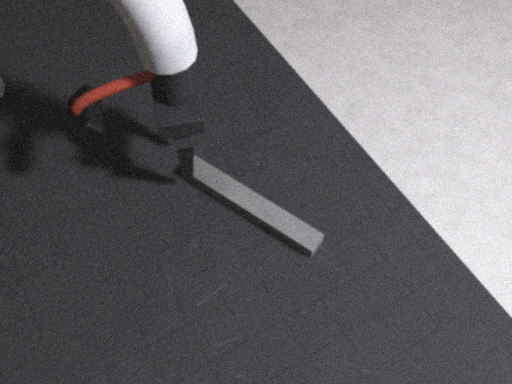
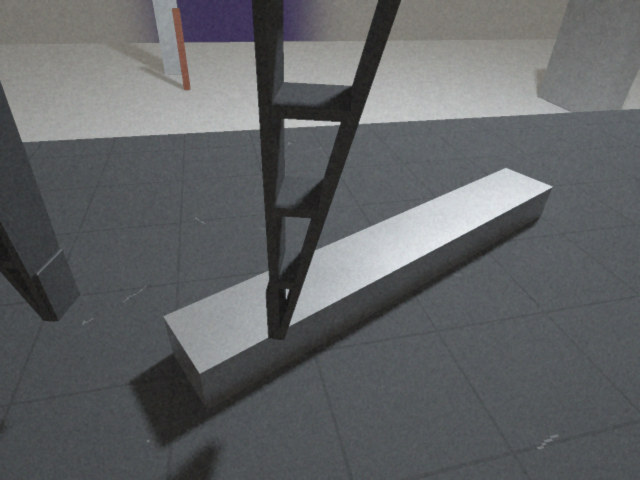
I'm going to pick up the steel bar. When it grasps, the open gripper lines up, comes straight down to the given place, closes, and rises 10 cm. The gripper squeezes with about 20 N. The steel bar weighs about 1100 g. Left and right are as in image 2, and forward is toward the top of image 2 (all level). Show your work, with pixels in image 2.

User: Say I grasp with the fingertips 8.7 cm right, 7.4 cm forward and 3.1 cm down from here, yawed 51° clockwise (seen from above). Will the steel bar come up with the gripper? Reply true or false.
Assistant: Open fingertips: (357, 227) and (446, 293)
Their height above the table: 0.5 cm
Way in: clear.
The fingers overlap it by 1.5 cm from their tips.
Width at the pads: 3.1 cm
Once gripped, the pads press on it head-on.
Weight: about 1100 g
Center of mass: (401, 252), 0.2 cm horizontally from the middle of where it's gripped
The pads can hold that.
Answer: true
